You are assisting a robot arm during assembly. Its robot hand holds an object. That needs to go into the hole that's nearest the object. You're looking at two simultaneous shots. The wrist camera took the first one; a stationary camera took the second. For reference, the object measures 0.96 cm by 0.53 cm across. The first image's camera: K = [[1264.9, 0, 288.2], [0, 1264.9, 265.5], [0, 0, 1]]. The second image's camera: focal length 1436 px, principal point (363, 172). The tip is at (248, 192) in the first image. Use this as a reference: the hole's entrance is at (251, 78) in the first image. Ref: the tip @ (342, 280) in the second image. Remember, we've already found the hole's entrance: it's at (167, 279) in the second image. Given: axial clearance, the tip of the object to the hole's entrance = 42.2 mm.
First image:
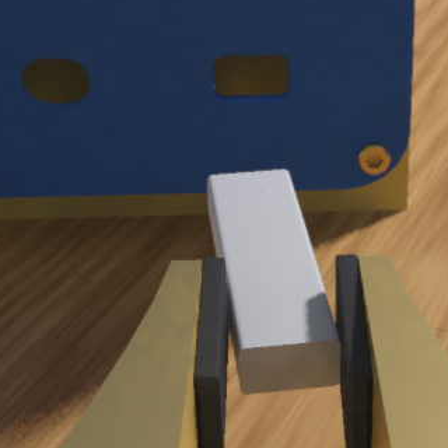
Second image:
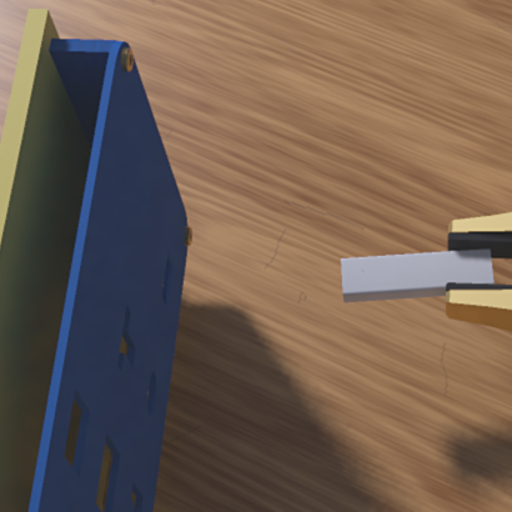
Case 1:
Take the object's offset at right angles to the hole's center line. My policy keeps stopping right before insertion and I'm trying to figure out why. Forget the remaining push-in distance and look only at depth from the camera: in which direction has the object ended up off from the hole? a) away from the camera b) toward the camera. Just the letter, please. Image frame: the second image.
b

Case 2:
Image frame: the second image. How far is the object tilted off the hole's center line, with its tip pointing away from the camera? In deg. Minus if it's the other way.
-3

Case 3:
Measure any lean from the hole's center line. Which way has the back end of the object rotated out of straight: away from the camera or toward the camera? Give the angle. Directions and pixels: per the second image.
Away from the camera, 3°

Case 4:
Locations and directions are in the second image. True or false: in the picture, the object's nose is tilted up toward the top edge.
False
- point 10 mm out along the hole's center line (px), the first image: (250, 105)
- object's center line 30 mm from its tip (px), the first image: (283, 336)
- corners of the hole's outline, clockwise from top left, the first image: (212, 57), (287, 56), (288, 98), (214, 100)
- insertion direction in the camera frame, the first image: [-0.02, -0.51, 0.86]
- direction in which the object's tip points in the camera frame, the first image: [-0.14, -0.51, 0.85]
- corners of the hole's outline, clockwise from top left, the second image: (168, 253), (172, 265), (166, 306), (162, 295)
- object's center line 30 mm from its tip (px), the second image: (469, 272)
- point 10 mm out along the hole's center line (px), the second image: (208, 281)
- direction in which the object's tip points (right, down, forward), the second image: [-1.00, 0.07, 0.01]
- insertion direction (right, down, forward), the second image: [-1.00, -0.03, 0.07]
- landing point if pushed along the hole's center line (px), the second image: (165, 274)
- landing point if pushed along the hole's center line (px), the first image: (251, 58)

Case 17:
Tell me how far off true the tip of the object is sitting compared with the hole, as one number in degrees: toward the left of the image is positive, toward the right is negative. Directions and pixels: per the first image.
7°

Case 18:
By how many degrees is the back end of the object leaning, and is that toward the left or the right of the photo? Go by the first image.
7°, toward the right.
